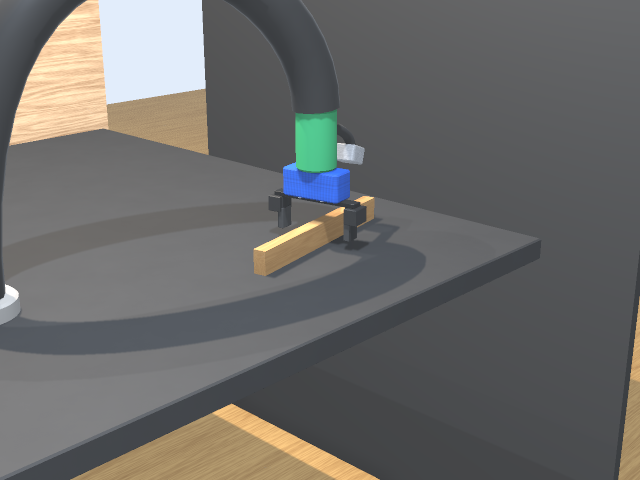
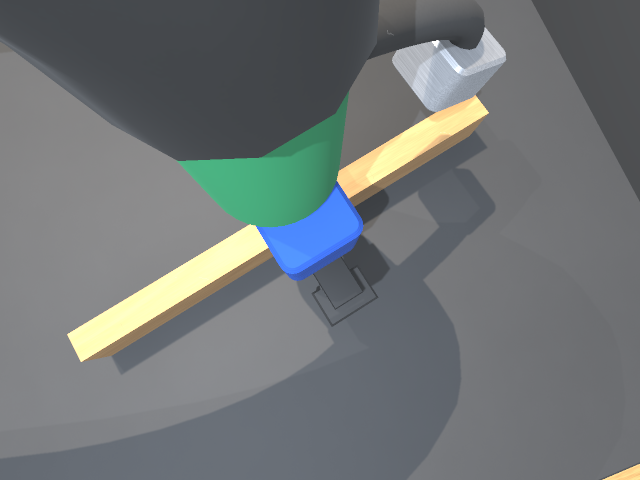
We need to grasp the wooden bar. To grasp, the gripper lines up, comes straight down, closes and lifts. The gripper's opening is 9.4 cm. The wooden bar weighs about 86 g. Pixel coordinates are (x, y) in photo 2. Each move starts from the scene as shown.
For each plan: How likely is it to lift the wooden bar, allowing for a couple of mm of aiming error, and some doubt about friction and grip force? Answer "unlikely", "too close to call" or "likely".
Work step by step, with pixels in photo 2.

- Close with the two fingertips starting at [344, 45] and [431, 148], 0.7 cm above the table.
Way in: a finger hits the wooden bar at [431, 142].
Answer: unlikely

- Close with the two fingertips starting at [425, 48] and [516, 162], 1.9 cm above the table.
Way in: clear.
The fingers overlap it by 1.3 cm from their tips.
Width at the pads: 1.6 cm
Once gripped, the pads press on it head-on.
Weight: about 86 g
Center of mass: [290, 224], 13.3 cm horizontally from the middle of where it's gripped
The pads can hold that.
Answer: likely

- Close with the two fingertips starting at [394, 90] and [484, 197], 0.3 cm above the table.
Way in: clear.
The fingers overlap it by 2.9 cm from their tips.
Width at the pads: 1.8 cm
Once gripped, the pads press on it head-on.
Weight: about 86 g
Center of mass: [290, 224], 11.3 cm horizontally from the middle of where it's gripped
The pads can hold that.
Answer: likely

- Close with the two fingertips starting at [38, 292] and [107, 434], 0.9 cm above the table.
Way in: clear.
Between the pads: nothing. They close 0.8 cm to the side of it.
Answer: unlikely

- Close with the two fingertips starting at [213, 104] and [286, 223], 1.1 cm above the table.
Way in: a finger hits the wooden bar at [270, 225].
Answer: unlikely
